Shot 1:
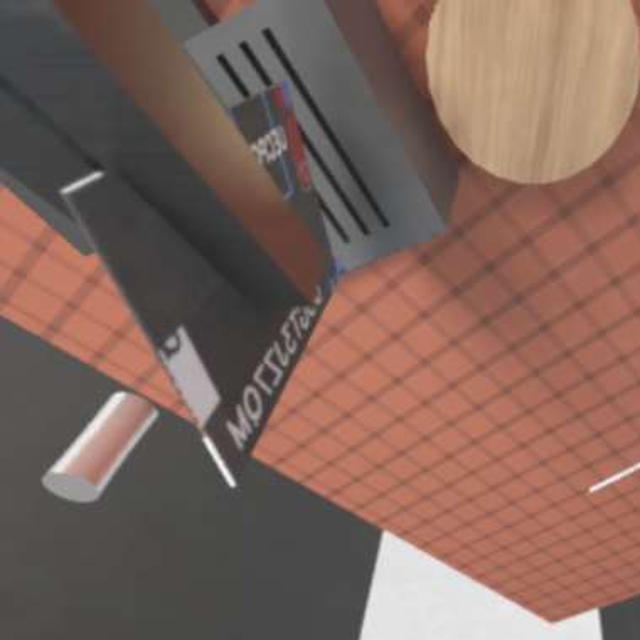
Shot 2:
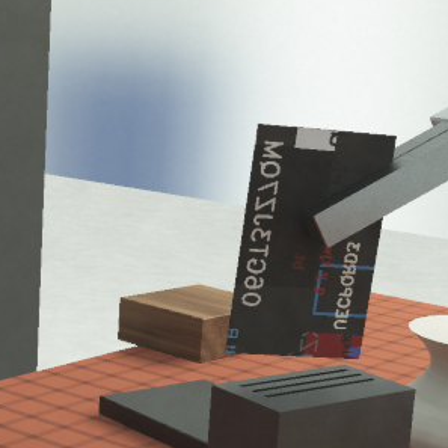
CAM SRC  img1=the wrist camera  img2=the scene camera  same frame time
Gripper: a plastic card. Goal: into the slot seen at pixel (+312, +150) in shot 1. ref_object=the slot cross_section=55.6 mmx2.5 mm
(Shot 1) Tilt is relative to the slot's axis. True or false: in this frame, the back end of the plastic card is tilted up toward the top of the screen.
True

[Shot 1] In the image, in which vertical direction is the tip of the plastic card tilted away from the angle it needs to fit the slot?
Down

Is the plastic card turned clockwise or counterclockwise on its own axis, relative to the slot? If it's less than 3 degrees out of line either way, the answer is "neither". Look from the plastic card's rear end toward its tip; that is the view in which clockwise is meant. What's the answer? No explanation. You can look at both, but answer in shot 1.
clockwise

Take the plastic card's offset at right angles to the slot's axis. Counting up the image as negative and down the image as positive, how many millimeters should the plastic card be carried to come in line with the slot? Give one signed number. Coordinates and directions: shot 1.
-7.7 mm

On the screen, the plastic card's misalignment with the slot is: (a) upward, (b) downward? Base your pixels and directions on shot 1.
(b) downward

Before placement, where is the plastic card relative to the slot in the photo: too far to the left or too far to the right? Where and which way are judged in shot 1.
It's too far to the right.

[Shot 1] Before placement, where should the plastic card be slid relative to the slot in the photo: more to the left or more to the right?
It should be slid more to the left.

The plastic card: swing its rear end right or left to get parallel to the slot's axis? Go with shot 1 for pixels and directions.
left

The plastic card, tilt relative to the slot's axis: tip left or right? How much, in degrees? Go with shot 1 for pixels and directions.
left, 2 degrees
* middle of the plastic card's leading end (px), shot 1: (314, 191)
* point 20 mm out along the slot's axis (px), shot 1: (290, 175)
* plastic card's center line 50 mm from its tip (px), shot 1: (250, 269)
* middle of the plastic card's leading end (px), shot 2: (292, 356)
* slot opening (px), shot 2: (308, 382)
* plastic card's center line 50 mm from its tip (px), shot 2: (313, 226)
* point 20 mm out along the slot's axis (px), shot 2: (312, 332)
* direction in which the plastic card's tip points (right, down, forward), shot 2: [-0.11, 0.96, 0.26]
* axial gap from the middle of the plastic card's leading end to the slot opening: 11.1 mm
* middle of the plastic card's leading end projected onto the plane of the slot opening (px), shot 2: (290, 384)
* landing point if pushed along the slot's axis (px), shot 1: (325, 177)

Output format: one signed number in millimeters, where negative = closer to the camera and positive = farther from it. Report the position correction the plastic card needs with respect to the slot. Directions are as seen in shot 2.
4.3

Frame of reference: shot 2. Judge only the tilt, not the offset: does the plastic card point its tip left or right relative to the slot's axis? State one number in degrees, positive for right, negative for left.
-4

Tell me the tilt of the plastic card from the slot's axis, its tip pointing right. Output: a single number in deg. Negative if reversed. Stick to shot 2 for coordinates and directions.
-4

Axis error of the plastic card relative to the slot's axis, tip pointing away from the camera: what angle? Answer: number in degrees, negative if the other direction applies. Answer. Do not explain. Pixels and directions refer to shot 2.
1
